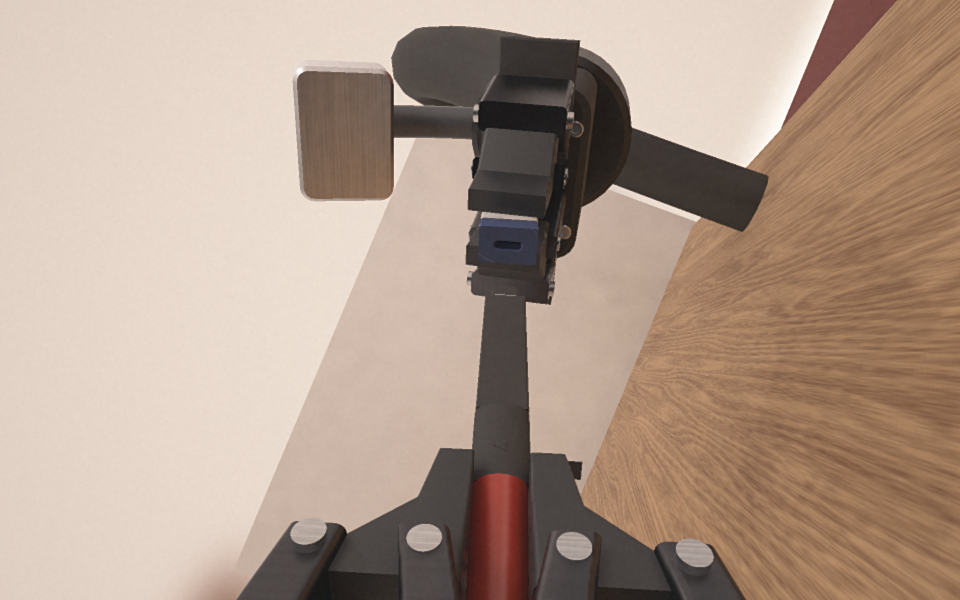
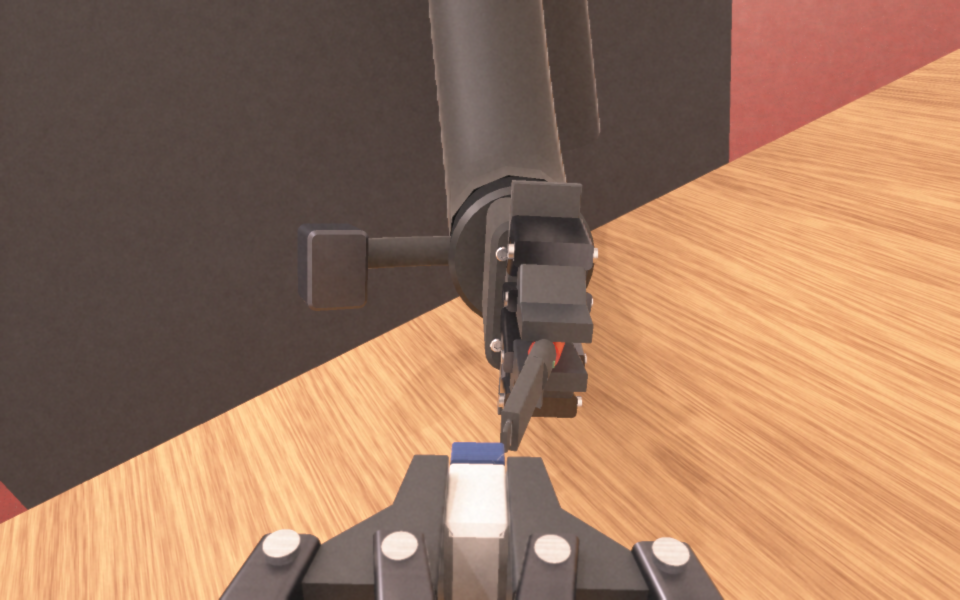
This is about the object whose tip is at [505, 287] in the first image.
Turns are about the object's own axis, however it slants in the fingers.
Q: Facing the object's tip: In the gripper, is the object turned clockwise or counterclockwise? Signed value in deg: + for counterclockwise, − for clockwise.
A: +1
